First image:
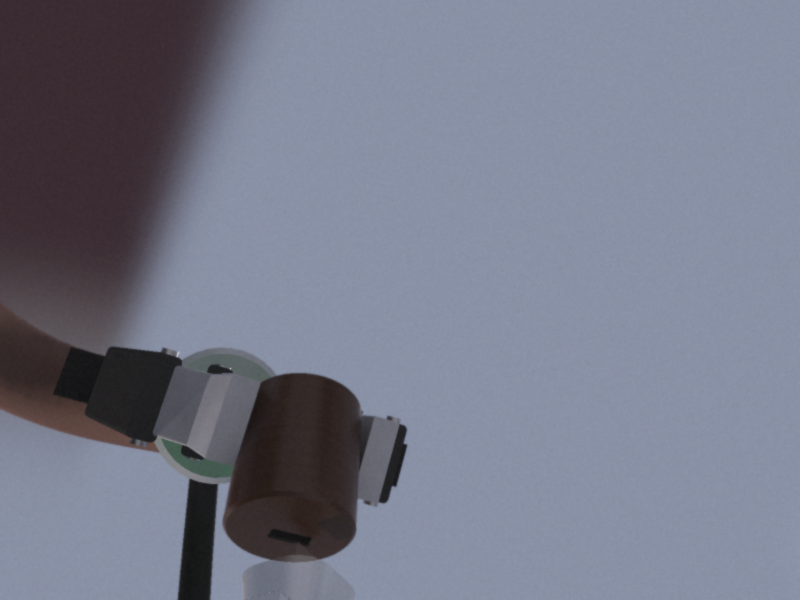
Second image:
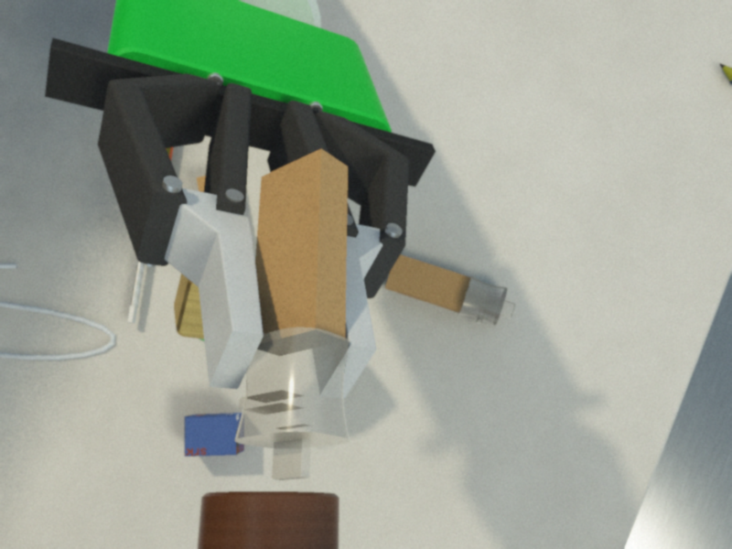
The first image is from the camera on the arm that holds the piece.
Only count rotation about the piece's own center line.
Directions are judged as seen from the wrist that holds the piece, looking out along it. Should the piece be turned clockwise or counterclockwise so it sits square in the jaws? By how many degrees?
Clockwise, 26°

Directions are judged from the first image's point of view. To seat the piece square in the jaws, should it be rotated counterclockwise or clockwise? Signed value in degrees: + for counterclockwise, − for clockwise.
-26
